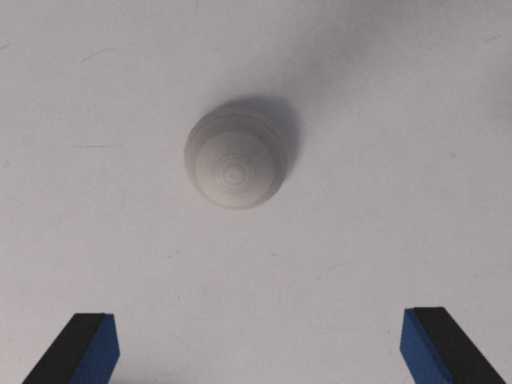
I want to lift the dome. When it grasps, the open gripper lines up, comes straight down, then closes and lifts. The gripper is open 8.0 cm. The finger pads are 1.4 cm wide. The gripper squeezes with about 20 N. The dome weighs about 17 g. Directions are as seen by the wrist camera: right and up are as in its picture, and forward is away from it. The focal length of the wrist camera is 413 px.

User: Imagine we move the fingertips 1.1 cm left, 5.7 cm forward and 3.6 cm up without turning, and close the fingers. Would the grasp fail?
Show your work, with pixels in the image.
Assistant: Open fingertips: (137, 201) and (327, 198)
Their height above the table: 1.9 cm
Way in: clear.
The fingers overlap it by 0.4 cm from their tips.
They meet a corner or a slope.
That's too steep for friction to hold.
Answer: Yes.

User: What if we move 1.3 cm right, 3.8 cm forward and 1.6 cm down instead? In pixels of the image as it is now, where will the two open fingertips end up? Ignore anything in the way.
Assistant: (185, 340) and (398, 337)

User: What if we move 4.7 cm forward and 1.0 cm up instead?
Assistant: (157, 268) and (359, 265)

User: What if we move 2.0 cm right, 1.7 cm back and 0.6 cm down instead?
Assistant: (175, 383) and (509, 377)

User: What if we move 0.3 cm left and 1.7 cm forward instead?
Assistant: (125, 315) and (372, 311)

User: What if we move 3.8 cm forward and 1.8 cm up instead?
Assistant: (151, 251) and (365, 247)

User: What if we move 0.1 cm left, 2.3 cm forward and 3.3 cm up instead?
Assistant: (136, 211) and (373, 207)

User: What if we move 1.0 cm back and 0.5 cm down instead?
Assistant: (104, 365) and (415, 360)
